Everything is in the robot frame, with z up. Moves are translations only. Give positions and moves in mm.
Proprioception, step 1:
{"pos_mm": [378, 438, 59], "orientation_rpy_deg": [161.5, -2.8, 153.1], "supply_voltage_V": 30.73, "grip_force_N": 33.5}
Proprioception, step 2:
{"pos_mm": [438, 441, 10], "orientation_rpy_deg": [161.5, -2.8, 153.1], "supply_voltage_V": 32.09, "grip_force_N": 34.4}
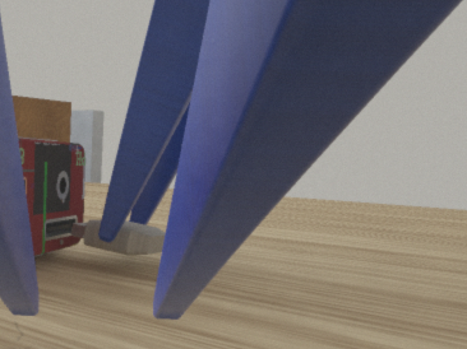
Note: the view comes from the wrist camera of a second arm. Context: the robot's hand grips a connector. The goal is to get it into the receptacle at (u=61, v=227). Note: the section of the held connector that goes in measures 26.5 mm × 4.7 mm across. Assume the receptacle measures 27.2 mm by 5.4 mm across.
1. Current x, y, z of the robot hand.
[438, 441, 10]
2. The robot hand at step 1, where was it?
[378, 438, 59]
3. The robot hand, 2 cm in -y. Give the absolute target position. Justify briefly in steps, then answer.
Now at [438, 441, 10]
Move by [0, -20, 0]
x: 438 + 0 = 438
y: 441 - 20 = 421
z: 10 + 0 = 10
Answer: [438, 421, 10]
